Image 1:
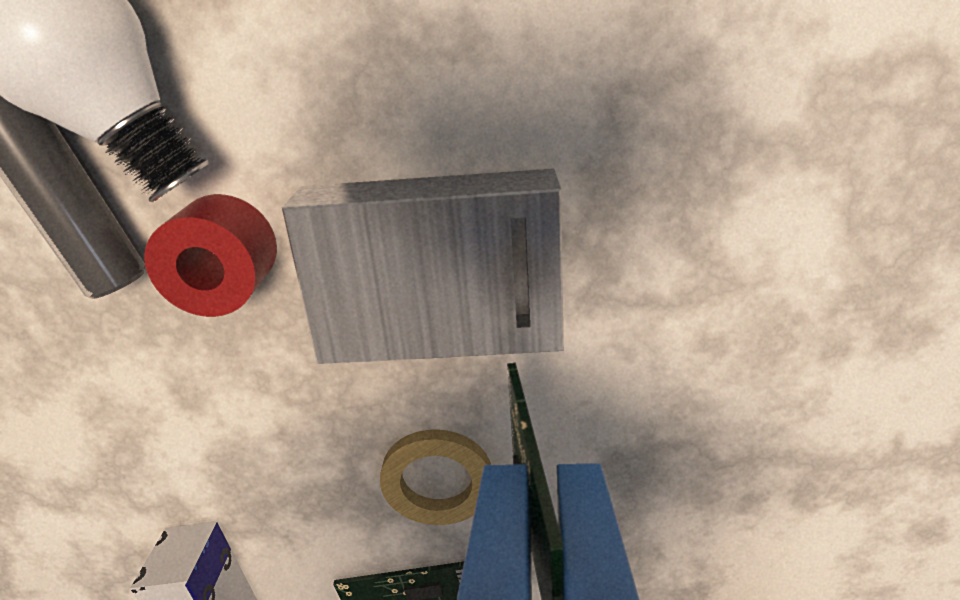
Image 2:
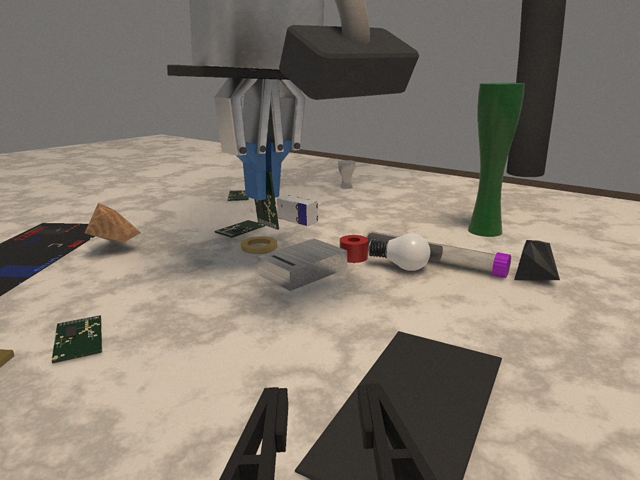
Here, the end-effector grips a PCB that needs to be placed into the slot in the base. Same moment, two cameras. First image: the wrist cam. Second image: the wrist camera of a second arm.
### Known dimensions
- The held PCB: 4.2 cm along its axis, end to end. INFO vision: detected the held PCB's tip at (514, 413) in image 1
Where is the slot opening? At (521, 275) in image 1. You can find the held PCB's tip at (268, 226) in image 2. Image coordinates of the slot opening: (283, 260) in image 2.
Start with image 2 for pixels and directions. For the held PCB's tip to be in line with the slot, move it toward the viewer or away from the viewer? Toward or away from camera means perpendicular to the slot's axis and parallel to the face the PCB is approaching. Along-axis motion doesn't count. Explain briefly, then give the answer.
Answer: Image 2: tip at (268, 226), slot at (283, 260)
Image 1: tip at (514, 413), slot at (521, 275)
Let g be the gap along the axis, d the offset away from image 2's camera, and s the offset to the right in image 2
s ≈ -9.3 mm
In image 2 it looks 25.2 mm out along the axis: 0.92 g + 0.38 d + 0.01 s = 25.2
In image 1 it looks -4.1 mm across the axis (right is positive): -0.64 d - 0.77 s = -4.1
Solving: g = 20.2 mm, d = 17.6 mm
Final answer: Toward
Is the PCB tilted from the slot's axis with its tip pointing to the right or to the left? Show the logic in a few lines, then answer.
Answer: Tip at (268, 226)
10 mm back along its center line: (266, 213)
If it were straight, that would be at (267, 212)
The difference has a component of 1.3 px to the left
At about 1.41 px/mm, that's 1.3 / 1.41 = 0.9 mm
Its back end leans asin(0.9 / 10) = 5° that way, so its tip points to the right
Final answer: Right
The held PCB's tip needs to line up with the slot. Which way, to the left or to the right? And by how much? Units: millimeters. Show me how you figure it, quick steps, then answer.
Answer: Tip at (268, 226), slot at (283, 260)
Gap along the axis ≈ 20.0 mm
Pushed straight in, it lands at (269, 251)
Its miss has a component of 13.0 px to the left
Scale that way ≈ 1.39 px/mm
Offset = 13.0 / 1.39 = 9.4 mm
Final answer: 9.4 mm right
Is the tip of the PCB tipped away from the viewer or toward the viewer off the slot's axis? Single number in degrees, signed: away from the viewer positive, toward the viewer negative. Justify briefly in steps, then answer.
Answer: If it were straight, the PCB would be seen about 72° from end-on
It's seen about 69° from end-on
Its back end leans 72 - 69 = 3° toward the viewer, so its tip points away from the viewer
Final answer: 3
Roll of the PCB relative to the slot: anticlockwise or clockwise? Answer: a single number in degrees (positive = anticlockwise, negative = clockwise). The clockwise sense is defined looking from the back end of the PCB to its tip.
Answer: 0
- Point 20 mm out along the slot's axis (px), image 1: (526, 322)
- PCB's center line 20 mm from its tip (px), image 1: (531, 489)
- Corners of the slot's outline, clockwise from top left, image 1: (510, 218), (525, 217), (530, 327), (516, 328)
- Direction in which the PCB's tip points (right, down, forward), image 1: [-0.09, -0.45, 0.89]
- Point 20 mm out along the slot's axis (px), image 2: (282, 233)
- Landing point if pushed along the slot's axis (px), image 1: (511, 357)
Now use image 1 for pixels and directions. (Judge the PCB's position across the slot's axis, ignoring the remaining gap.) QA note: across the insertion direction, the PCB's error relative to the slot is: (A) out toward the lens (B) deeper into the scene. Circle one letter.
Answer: B
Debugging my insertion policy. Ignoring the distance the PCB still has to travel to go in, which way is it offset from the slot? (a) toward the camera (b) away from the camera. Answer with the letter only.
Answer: b
